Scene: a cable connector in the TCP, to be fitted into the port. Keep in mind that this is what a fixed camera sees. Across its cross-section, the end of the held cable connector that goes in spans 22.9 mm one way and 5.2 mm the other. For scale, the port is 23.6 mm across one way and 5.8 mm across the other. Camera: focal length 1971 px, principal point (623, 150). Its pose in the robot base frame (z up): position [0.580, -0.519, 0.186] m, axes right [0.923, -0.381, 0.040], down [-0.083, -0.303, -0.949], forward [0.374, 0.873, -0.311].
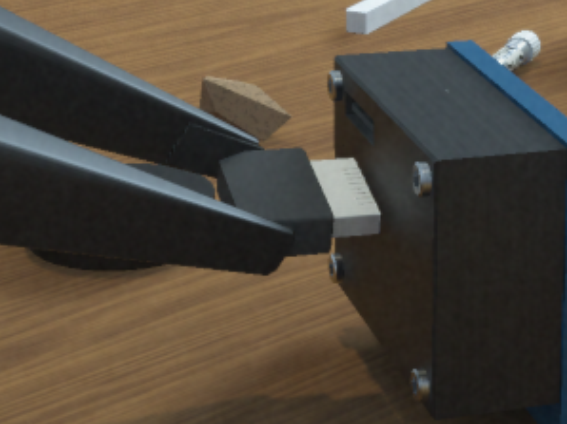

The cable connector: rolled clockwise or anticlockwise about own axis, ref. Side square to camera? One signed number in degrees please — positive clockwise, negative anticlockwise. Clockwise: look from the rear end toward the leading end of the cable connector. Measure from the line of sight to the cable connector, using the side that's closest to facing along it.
34
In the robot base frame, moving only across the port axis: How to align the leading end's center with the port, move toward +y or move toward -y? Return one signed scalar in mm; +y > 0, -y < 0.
11
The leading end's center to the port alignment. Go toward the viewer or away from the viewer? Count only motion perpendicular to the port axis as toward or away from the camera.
Away
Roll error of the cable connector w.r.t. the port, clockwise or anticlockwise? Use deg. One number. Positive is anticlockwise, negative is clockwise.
-14
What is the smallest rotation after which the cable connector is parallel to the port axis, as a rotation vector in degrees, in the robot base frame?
[0, -1, 0]
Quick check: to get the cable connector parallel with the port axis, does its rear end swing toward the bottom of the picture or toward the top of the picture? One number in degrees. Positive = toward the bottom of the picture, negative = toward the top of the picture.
1
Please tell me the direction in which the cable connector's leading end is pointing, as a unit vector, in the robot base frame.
[1.00, 0.00, -0.02]
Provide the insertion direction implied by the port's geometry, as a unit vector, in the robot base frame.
[1.00, 0.00, 0.00]
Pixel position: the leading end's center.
(366, 195)
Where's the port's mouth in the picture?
(359, 118)
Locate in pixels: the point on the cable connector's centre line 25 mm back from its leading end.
(251, 204)
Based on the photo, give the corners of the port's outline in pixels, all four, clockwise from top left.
(345, 90), (373, 120), (373, 147), (345, 115)
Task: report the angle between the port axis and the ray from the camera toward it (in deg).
76 degrees
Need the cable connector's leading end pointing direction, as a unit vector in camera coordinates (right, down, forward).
[0.92, -0.07, 0.38]
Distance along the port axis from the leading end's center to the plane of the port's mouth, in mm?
1 mm
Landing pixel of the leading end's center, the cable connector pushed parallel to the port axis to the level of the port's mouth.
(372, 194)
